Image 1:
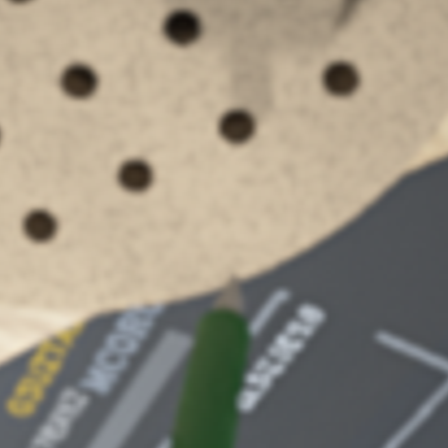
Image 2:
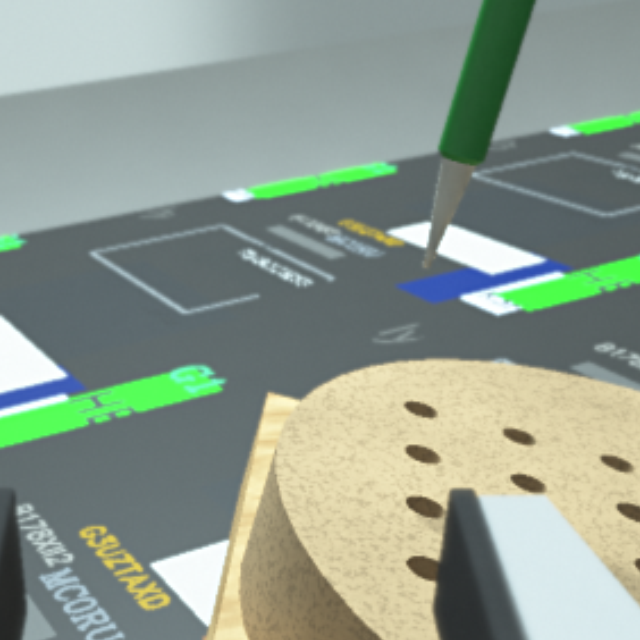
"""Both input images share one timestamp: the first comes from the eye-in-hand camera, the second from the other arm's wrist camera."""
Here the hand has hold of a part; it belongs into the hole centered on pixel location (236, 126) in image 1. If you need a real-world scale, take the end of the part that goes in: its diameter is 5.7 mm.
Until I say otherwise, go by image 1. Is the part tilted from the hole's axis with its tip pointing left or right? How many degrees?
Right, 6°
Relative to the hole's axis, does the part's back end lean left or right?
Left
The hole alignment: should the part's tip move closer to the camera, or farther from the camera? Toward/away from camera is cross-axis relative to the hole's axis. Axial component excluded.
Closer
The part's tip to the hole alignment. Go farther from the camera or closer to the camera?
Closer
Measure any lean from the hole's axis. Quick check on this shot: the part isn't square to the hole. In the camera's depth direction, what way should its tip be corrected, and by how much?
Away from the camera, 3°
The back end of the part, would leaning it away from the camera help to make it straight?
No
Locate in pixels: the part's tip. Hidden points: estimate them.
(234, 276)
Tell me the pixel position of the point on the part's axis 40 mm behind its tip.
(208, 410)
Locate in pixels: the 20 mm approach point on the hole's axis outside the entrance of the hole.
(239, 152)
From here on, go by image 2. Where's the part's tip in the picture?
(426, 267)
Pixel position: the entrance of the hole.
(425, 506)
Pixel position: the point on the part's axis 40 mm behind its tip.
(503, 17)
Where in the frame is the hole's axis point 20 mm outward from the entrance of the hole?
(462, 409)
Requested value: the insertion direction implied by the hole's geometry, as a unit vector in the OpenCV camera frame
[-0.23, 0.82, 0.52]
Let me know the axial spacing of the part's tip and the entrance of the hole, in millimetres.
39.6 mm
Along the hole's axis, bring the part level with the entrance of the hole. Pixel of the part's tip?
(357, 467)
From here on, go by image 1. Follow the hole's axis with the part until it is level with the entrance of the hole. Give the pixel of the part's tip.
(229, 202)
